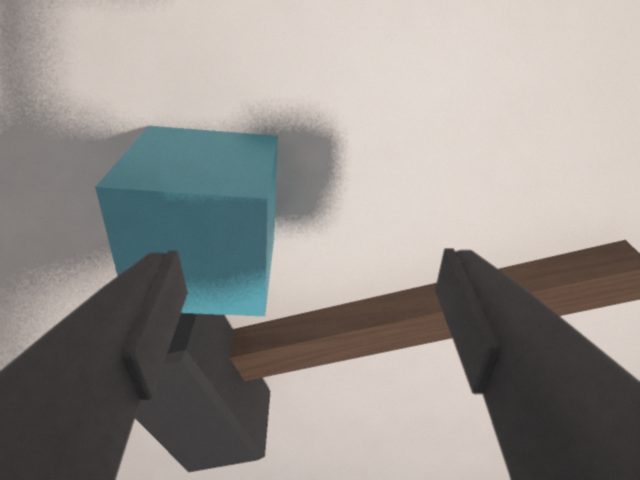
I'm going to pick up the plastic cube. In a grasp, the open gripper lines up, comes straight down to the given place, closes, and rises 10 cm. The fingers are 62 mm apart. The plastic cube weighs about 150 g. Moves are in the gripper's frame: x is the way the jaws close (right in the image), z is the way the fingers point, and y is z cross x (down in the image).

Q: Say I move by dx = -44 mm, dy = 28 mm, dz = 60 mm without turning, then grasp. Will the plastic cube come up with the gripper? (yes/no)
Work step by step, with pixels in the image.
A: Open fingertips: (122, 228) and (278, 227)
Their height above the table: 35 mm
Way in: clear.
The fingers overlap it by 20 mm from their tips.
Width at the pads: 55 mm
Once gripped, the pads press on it about 5° from head-on.
Weight: about 150 g
Center of mass: (205, 218), 1 mm horizontally from the middle of where it's gripped
The pads can hold that.
Answer: yes
